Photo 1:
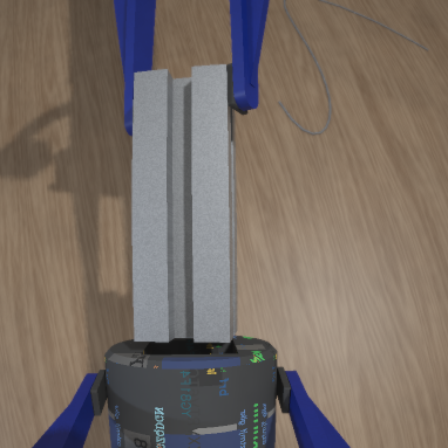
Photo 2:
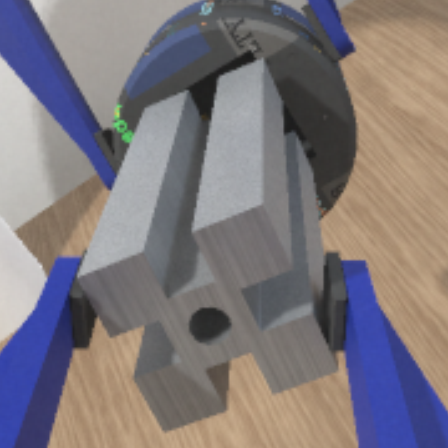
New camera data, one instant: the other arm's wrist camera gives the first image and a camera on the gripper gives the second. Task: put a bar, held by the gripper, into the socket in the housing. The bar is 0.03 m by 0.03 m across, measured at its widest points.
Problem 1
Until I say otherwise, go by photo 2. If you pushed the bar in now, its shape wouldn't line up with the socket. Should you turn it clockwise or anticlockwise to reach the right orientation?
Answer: Turn it anticlockwise.
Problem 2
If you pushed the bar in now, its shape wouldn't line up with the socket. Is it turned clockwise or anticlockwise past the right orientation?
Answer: It's turned clockwise past it.
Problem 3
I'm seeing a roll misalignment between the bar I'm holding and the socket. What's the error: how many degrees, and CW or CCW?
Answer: 8° CW
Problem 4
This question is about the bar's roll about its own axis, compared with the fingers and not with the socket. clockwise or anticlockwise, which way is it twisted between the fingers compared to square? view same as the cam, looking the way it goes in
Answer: anticlockwise
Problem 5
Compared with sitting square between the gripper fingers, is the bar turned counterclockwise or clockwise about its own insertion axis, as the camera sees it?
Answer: Counterclockwise
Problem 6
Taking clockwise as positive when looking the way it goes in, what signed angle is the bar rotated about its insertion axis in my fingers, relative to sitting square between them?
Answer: -24°
